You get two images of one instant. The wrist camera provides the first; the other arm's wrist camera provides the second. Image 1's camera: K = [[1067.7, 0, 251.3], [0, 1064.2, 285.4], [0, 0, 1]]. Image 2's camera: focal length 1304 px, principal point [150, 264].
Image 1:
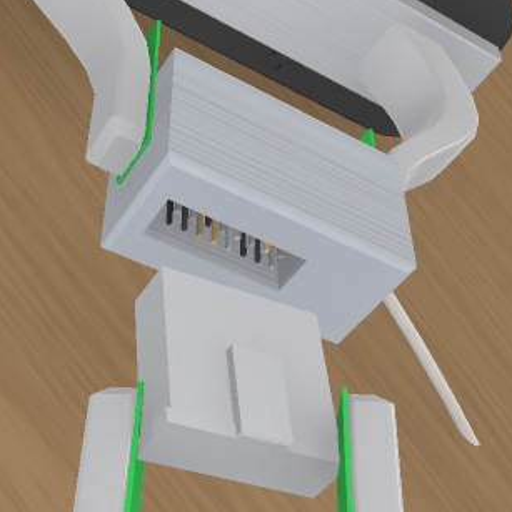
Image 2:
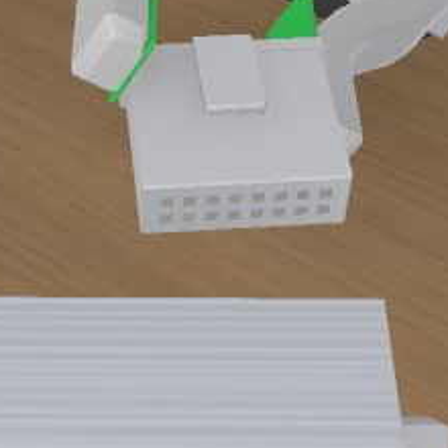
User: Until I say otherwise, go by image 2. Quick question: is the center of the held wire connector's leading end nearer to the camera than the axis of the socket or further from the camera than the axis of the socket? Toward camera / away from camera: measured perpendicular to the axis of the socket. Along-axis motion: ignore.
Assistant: Nearer
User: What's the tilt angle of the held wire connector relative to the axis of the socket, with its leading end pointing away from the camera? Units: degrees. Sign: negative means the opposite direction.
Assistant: +1
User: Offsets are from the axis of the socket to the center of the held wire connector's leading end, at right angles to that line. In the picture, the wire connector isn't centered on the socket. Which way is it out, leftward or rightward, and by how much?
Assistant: Rightward, 3 mm
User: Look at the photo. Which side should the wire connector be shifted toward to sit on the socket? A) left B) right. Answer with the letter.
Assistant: A
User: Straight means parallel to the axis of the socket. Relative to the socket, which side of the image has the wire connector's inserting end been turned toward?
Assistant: Right
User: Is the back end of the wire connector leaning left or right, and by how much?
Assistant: Left, 6°
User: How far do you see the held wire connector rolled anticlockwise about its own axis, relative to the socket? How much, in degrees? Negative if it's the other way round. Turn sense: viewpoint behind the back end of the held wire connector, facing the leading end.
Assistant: +1
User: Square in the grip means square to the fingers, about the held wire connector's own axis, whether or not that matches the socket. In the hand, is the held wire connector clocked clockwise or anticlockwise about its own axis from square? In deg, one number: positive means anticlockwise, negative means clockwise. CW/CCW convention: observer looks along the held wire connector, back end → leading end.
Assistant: -30
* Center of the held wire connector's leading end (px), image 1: [227, 306]
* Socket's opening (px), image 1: [225, 247]
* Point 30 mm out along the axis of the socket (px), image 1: [225, 412]
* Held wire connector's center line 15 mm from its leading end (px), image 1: [237, 400]
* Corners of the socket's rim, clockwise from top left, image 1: [168, 199], [307, 260], [278, 291], [142, 233]
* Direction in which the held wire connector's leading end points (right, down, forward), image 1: [-0.10, -0.75, 0.65]
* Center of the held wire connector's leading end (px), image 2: [245, 206]
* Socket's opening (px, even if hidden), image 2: [223, 356]
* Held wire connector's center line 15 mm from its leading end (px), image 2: [228, 115]
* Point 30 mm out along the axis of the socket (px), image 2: [216, 157]
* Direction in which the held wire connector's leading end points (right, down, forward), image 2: [0.09, 0.74, -0.66]
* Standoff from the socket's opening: 17 mm
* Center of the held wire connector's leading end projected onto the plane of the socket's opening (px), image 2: [252, 326]
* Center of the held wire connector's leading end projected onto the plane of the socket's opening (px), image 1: [227, 218]
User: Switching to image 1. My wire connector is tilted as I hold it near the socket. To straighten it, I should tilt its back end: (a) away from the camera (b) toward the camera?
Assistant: b
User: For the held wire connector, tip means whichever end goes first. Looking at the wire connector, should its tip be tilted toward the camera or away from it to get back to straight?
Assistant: away
